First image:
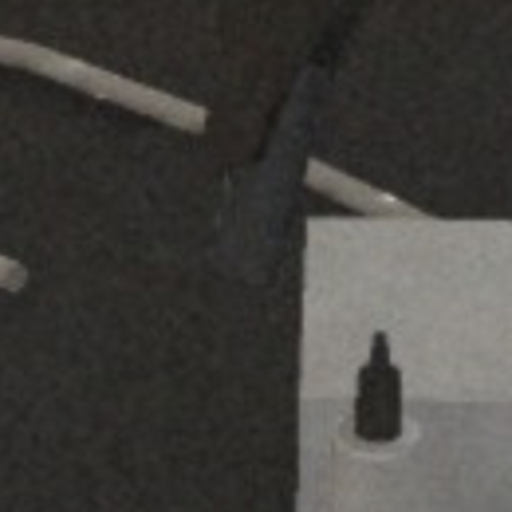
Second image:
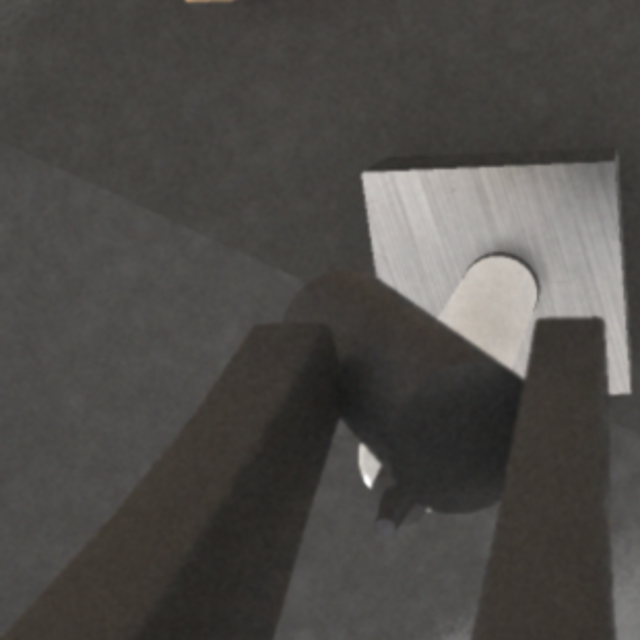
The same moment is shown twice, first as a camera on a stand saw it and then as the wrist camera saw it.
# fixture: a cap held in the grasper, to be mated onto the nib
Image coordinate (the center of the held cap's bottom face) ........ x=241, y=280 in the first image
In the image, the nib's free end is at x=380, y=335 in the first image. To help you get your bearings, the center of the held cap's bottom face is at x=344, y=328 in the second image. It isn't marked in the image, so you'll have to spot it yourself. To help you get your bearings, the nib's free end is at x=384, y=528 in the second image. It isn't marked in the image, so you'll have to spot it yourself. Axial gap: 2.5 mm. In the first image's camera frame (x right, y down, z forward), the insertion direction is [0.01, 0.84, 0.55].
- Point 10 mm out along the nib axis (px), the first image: x=382, y=268
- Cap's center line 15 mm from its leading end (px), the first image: x=267, y=168
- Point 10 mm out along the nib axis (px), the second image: x=356, y=584
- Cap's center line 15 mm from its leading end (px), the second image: x=399, y=376
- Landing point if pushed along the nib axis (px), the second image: x=352, y=319
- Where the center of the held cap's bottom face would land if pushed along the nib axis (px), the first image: x=241, y=296
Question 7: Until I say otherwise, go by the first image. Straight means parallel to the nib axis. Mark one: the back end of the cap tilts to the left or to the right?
right
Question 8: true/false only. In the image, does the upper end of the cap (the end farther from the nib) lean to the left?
false
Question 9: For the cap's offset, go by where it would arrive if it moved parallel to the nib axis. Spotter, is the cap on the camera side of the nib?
No
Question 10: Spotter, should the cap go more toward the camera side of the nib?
Yes
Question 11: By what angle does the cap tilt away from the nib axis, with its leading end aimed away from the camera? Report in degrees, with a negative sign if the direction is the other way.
-27
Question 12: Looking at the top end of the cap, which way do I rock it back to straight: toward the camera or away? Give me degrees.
Toward the camera, 27°
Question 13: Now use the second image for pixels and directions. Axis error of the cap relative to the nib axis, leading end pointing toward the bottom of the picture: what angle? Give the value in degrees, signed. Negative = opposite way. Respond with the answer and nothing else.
+1
